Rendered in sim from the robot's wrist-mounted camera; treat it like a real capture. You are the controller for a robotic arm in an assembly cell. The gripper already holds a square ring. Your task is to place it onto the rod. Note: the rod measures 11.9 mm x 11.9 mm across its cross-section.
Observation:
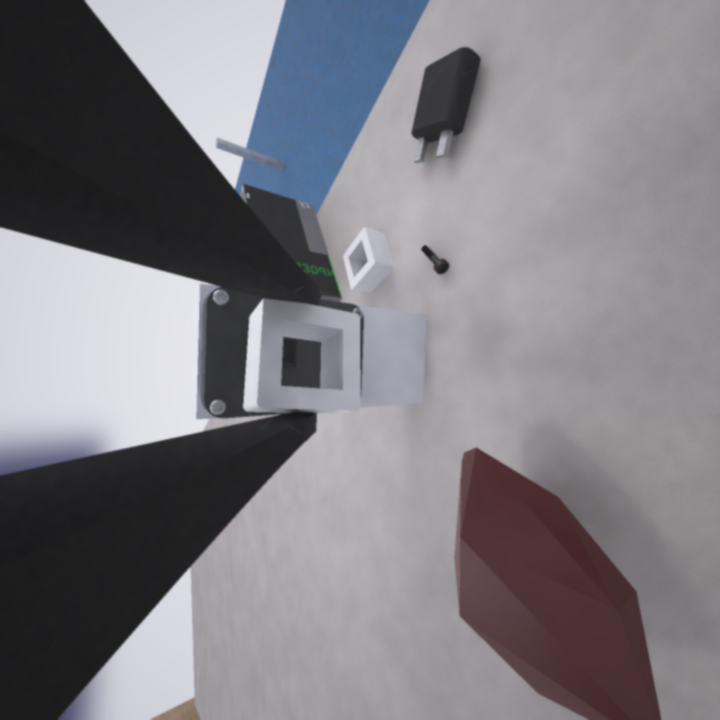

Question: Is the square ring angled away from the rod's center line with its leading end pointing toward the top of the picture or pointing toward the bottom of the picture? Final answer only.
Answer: Down

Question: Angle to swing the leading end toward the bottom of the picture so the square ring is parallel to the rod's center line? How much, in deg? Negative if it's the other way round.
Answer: -12

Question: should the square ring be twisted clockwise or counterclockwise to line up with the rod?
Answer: counterclockwise

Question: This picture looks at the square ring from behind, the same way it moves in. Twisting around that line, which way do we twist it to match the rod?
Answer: Counterclockwise.

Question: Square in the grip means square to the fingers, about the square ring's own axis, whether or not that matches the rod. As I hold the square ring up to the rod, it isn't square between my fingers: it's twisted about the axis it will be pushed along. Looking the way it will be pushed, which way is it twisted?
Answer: Clockwise

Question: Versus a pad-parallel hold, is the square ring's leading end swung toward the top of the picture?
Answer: No

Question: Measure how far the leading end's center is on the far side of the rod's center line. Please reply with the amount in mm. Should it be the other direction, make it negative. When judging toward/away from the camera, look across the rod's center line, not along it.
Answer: +1.7

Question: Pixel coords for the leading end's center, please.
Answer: (294, 365)

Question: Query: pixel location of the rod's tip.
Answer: (284, 353)

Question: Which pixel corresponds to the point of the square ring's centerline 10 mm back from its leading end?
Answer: (304, 360)

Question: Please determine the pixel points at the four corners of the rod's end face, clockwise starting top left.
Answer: (275, 343), (294, 344), (293, 363), (274, 362)

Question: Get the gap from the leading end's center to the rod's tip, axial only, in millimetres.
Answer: 7.2 mm

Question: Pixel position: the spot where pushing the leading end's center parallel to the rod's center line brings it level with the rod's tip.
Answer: (287, 364)
